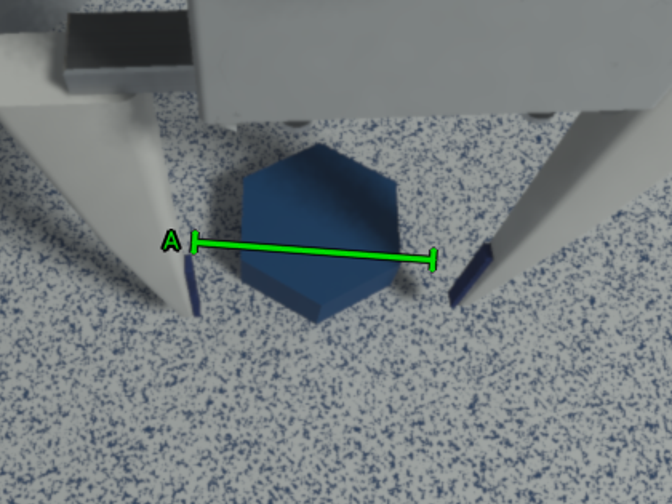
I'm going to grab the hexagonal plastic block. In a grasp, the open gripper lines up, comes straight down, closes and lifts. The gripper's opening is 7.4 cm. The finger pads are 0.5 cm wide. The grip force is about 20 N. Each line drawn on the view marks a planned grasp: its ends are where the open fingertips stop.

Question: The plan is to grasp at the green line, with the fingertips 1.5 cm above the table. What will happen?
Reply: It's held firmly, and lifts cleanly.
